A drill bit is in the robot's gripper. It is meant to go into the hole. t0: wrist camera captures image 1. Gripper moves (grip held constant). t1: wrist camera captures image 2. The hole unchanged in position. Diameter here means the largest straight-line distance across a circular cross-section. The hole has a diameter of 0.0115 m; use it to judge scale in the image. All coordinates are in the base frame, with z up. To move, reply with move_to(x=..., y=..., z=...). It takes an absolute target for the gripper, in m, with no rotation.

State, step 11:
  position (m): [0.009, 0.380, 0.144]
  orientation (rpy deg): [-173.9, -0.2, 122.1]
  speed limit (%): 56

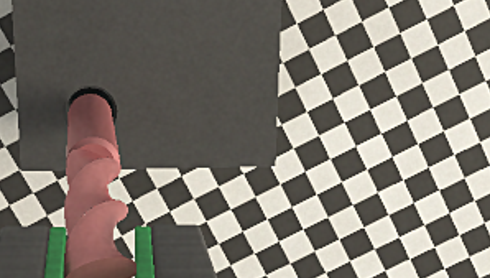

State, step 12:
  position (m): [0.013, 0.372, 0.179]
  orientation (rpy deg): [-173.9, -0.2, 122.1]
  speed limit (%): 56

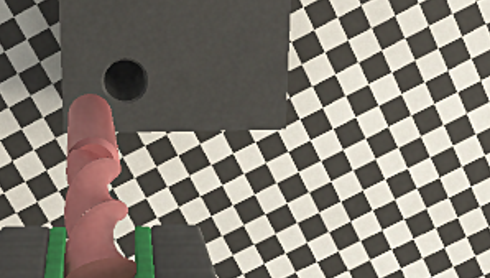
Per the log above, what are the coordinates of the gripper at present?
[0.013, 0.372, 0.179]
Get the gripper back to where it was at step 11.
move_to(x=0.009, y=0.380, z=0.144)
